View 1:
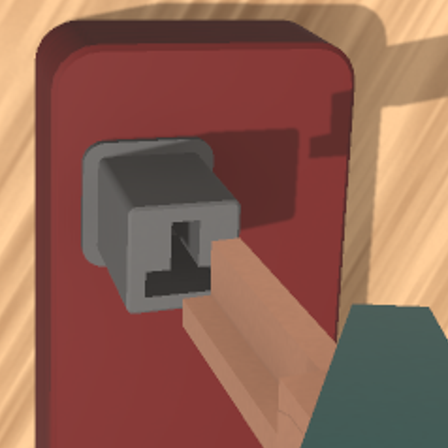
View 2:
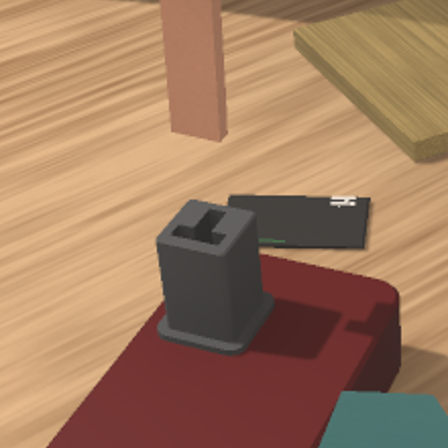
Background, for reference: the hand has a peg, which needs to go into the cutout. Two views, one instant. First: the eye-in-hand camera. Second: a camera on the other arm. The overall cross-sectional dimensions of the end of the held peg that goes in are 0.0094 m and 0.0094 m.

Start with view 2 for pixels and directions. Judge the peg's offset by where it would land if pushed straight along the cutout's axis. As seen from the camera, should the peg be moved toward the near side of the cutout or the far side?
near
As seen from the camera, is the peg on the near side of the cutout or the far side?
far
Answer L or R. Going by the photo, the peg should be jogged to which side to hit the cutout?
L
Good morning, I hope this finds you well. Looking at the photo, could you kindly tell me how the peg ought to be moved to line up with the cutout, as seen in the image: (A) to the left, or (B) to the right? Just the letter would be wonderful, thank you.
A
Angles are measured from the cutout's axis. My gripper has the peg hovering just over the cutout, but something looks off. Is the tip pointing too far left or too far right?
Too far left.
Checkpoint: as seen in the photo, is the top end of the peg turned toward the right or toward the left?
right
